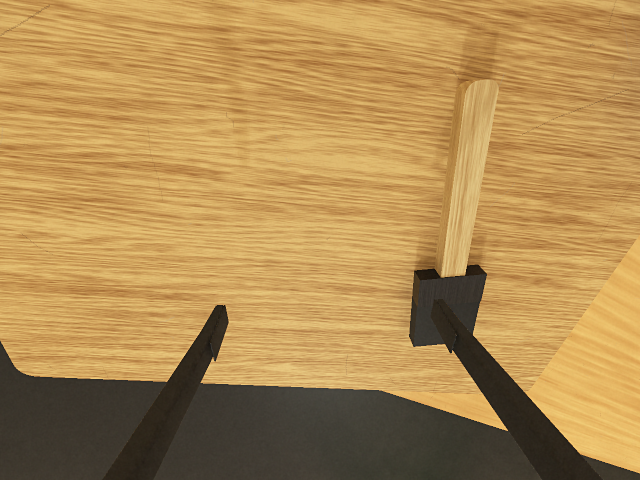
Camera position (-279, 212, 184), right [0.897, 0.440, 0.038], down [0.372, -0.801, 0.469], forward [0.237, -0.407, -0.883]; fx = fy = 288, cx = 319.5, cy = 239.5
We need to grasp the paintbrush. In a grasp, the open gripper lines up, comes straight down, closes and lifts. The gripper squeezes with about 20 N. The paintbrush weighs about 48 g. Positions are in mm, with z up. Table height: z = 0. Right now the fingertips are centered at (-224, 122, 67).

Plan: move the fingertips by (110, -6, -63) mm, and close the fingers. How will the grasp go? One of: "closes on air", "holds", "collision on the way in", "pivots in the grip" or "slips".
holds

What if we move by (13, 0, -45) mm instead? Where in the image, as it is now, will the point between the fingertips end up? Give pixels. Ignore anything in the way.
(343, 271)

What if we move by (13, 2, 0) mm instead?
(353, 315)

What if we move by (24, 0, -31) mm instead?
(361, 289)

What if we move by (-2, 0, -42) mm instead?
(324, 266)

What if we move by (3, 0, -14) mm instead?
(333, 295)

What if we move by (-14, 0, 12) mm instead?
(307, 318)

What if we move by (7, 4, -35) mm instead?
(339, 271)

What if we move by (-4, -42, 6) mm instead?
(292, 367)
